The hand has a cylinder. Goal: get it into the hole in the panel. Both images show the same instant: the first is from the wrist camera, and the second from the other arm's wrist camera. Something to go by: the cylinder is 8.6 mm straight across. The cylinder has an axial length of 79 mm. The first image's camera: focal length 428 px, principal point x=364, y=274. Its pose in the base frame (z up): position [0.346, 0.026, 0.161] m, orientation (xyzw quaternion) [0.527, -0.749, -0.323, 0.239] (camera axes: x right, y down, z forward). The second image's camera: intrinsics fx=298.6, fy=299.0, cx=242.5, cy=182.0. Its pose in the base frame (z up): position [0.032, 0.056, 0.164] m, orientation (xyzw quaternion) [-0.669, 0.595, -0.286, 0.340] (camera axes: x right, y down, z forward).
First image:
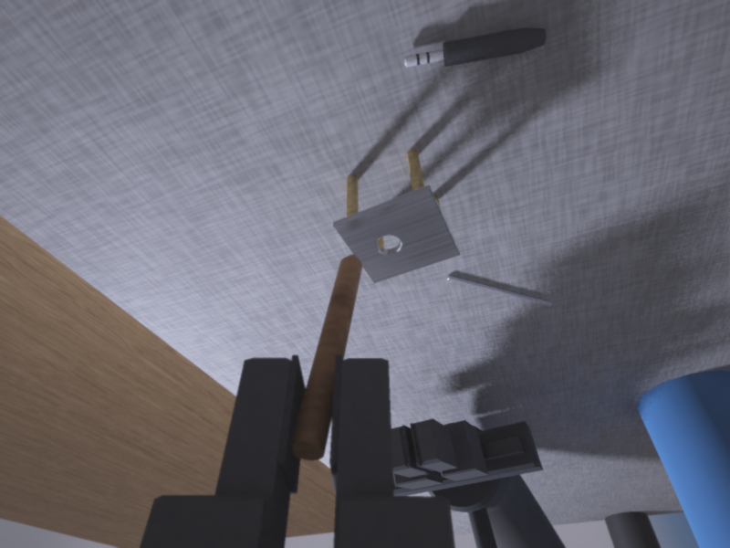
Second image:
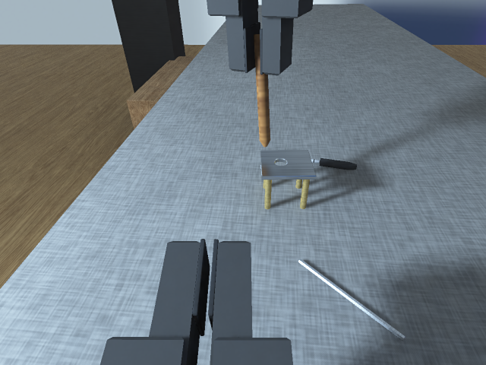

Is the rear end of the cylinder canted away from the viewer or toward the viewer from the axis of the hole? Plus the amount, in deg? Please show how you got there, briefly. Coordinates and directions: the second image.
If it were straight, the cylinder would be seen about 60° from end-on
It's seen about 71° from end-on
Its rear end leans 71 - 60 = 11° away from the viewer, so its tip points toward the viewer
=> 11° away
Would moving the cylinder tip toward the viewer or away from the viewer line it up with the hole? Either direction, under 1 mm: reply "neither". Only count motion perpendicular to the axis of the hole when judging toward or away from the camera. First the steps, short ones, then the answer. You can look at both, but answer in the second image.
The second image: tip at x=265, y=146, hole at x=280, y=162
The first image: tip at x=353, y=257, hole at x=388, y=245
Let g be the gap along the axis, d the offset away from the second image's camera, and s the offset to the right in the second image
s ≈ -12.5 mm
In the second image it looks 11.6 mm out along the axis: 0.84 g + 0.55 d + 0.02 s = 11.6
In the first image it looks 3.5 mm out along the axis: 0.69 g - 0.7 d - 0.19 s = 3.5
Solving: g = 9.2 mm, d = 7.5 mm
=> Toward
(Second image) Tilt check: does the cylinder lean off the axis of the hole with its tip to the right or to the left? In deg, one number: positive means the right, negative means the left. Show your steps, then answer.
Tip at x=265, y=146
50 mm back along its center line: x=262, y=79
If it were straight, that would be at x=267, y=83
The difference has a component of 5.4 px to the left
At about 1.43 px/mm, that's 5.4 / 1.43 = 3.8 mm
Its rear end leans asin(3.8 / 50) = 4° that way, so its tip points to the right
=> 4
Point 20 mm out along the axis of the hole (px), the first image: x=391, y=282
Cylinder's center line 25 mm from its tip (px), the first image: x=342, y=300
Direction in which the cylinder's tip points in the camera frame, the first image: [0.12, -0.62, 0.77]
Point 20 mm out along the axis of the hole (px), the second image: x=282, y=139
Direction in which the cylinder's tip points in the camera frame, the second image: [0.08, 0.90, 0.44]
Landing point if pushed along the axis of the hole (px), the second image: x=265, y=156
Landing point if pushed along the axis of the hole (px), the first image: x=353, y=241
